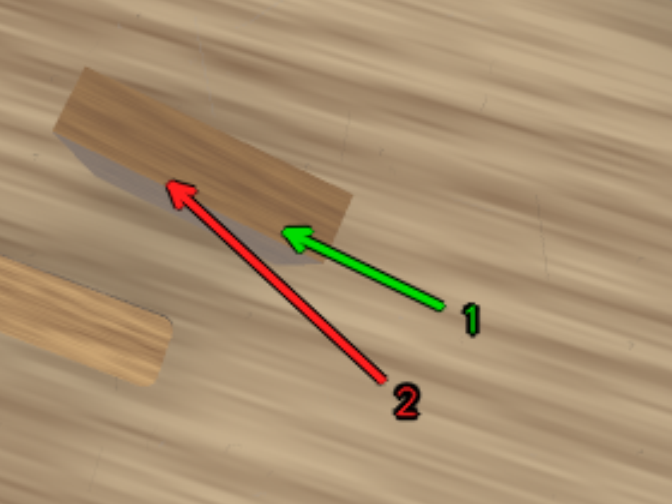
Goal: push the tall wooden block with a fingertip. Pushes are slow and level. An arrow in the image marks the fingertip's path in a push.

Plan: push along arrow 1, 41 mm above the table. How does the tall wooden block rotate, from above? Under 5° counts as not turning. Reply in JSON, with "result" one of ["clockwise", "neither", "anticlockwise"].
{"result": "neither"}
